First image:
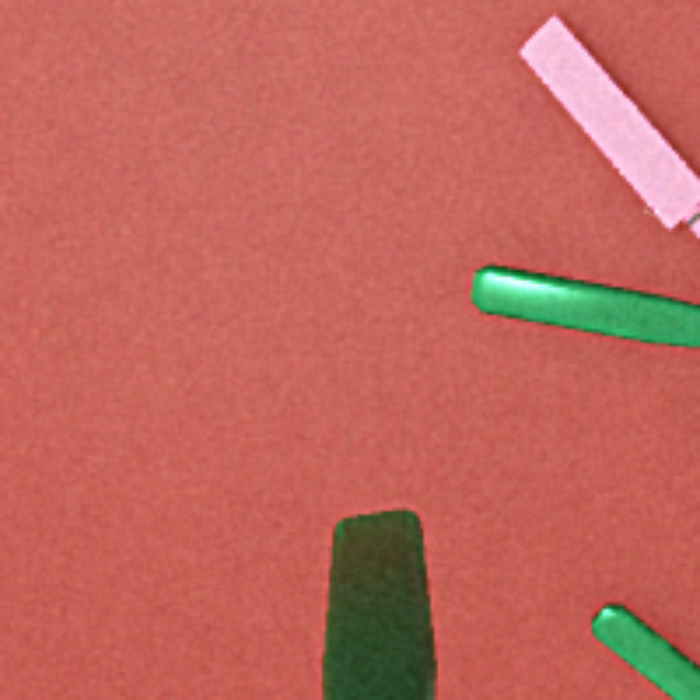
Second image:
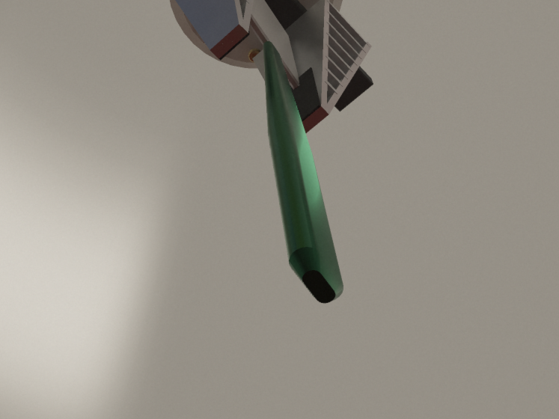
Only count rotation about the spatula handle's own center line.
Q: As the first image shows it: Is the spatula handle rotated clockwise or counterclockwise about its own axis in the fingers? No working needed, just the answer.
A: Counterclockwise
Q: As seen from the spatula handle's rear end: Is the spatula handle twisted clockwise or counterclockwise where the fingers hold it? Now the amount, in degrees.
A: 10° counterclockwise
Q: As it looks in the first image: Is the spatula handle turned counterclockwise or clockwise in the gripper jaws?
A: Counterclockwise
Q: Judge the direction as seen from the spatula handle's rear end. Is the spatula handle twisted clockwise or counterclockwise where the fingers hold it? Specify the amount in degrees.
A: 10° counterclockwise
